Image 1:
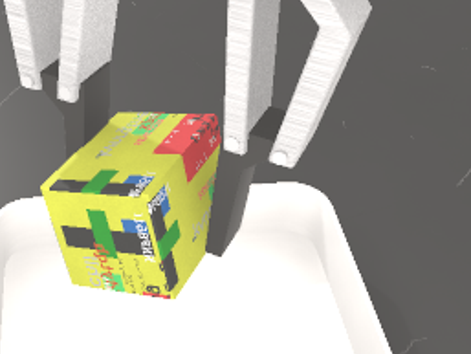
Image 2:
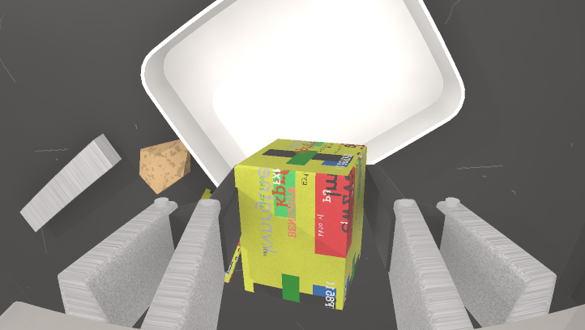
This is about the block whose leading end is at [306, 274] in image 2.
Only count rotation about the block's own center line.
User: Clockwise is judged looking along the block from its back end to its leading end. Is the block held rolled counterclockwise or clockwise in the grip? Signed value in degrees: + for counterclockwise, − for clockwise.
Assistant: -17.0

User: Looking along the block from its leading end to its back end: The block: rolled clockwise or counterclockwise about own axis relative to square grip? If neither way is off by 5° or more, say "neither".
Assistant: counterclockwise

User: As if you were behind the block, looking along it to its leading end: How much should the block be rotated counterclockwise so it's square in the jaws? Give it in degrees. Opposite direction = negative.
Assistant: 17.0

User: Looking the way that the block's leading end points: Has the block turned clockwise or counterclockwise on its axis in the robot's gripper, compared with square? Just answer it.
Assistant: clockwise

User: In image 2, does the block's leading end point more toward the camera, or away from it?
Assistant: away
